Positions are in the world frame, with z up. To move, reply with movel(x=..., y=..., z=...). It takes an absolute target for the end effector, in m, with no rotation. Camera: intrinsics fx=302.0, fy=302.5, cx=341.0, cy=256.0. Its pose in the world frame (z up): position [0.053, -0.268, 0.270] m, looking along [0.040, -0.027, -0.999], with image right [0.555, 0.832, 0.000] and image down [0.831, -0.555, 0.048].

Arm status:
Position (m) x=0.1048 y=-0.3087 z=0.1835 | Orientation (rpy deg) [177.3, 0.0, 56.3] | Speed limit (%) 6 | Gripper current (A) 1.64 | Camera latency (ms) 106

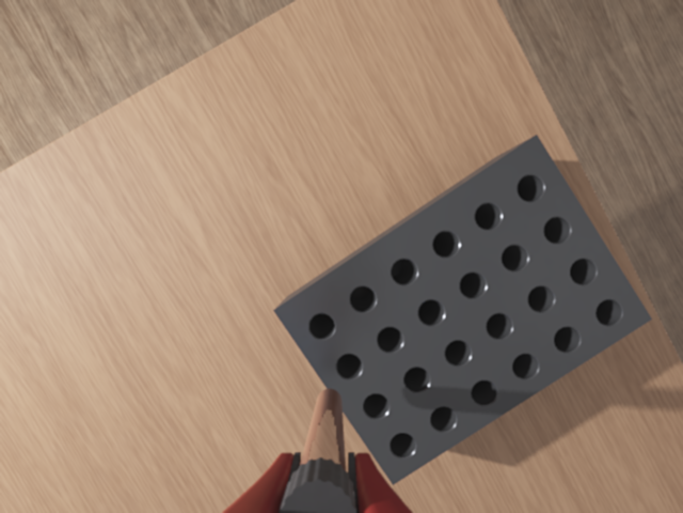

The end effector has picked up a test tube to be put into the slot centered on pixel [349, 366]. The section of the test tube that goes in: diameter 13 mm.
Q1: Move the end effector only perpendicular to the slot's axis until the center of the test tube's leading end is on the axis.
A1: movel(x=0.1035, y=-0.2946, z=0.1835)
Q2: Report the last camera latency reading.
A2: 106 ms
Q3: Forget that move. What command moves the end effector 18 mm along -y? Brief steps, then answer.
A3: Now at x=0.1048 y=-0.3087 z=0.1835
Move by x=0.0000 y=-0.0180 z=0.0000
x: 0.1048 + 0.0000 = 0.1048
y: -0.3087 - 0.0180 = -0.3267
z: 0.1835 + 0.0000 = 0.1835
Answer: movel(x=0.1048, y=-0.3267, z=0.1835)
